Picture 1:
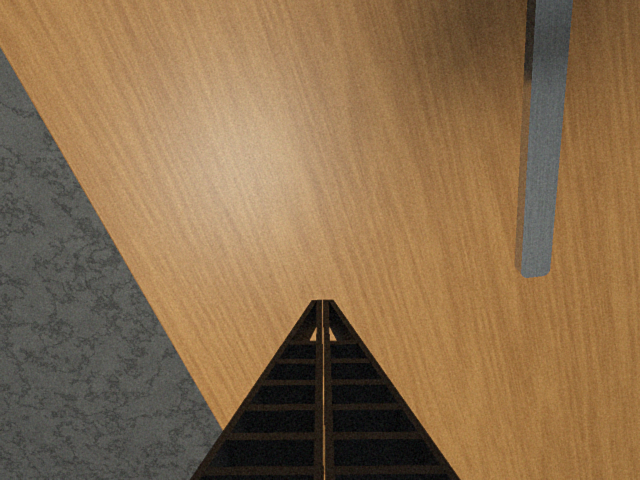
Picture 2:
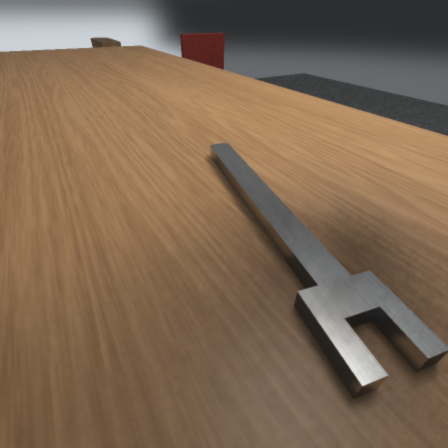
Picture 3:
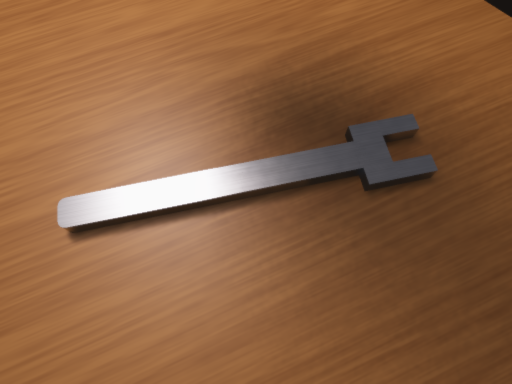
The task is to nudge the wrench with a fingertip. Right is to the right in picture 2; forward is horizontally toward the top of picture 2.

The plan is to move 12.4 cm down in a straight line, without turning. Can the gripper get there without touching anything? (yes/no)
yes
